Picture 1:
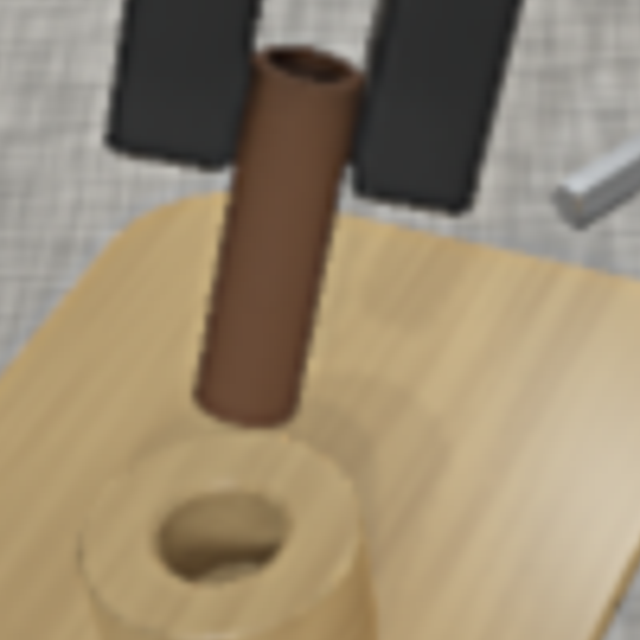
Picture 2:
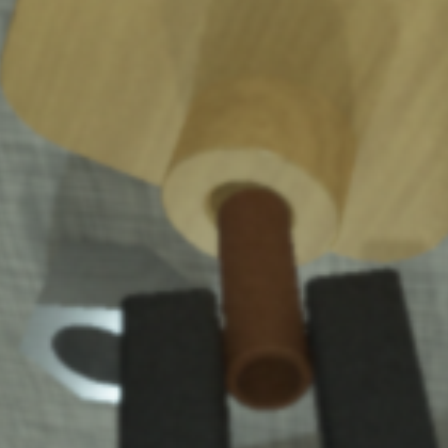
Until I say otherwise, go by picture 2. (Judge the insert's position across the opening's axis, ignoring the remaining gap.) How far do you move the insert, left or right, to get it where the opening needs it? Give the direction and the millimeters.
1 mm left

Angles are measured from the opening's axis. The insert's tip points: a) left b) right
a

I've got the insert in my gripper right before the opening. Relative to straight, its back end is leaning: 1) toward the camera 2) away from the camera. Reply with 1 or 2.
1

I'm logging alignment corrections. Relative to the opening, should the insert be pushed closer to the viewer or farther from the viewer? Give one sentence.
It should be pushed farther from the viewer.

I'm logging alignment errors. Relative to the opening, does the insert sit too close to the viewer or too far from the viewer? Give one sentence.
It sits too close to the viewer.
